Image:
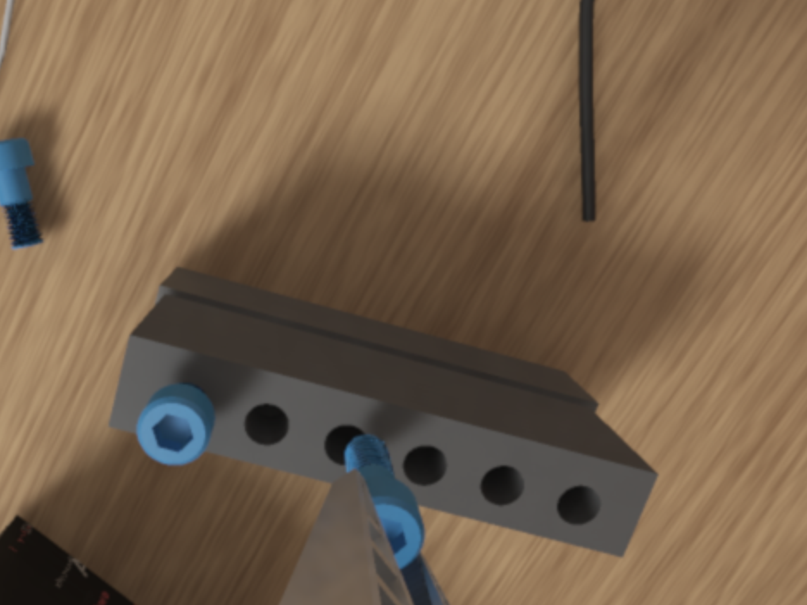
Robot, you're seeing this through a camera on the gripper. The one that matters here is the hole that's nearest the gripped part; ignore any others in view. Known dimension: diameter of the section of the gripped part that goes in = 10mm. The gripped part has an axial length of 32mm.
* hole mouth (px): (346, 445)
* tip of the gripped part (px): (366, 453)
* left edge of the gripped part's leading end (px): (345, 456)
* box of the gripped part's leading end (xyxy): [345, 434, 387, 473]
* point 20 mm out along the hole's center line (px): (352, 490)
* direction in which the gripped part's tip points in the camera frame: [0.00, -0.21, 0.98]
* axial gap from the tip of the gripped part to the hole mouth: 6.1 mm
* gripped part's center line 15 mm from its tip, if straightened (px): (373, 488)
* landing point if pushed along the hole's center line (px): (364, 441)
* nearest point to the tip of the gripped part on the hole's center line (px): (348, 457)
